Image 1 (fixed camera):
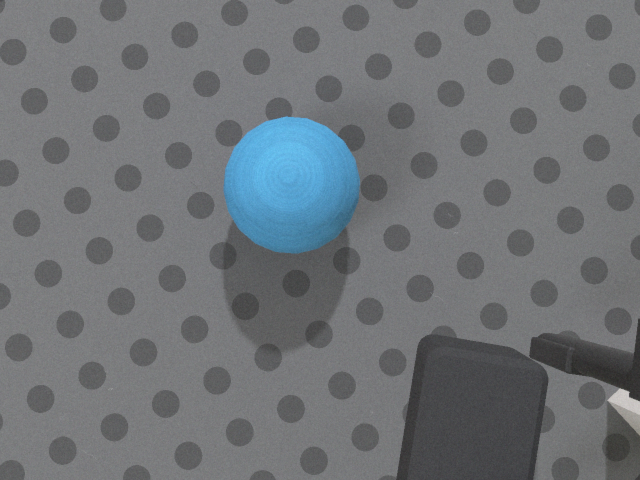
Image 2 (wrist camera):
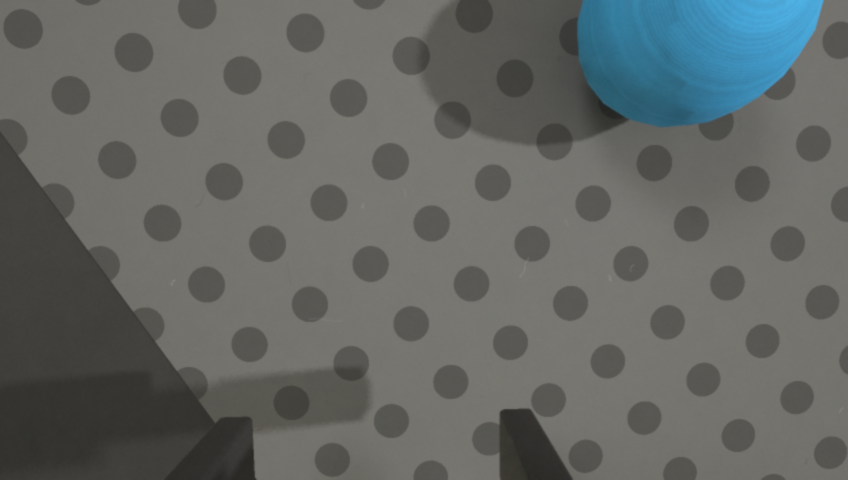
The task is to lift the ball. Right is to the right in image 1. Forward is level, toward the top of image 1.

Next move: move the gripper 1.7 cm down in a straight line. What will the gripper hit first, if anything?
Nothing
